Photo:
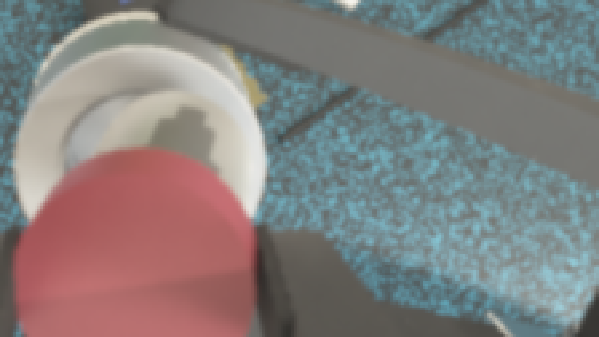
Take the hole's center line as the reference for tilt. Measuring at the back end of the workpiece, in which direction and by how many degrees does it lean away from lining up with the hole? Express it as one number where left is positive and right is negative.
+7°

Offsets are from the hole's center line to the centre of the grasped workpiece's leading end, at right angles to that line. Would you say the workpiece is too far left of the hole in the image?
No

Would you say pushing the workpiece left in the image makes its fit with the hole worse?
No

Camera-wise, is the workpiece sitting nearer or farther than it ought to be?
nearer
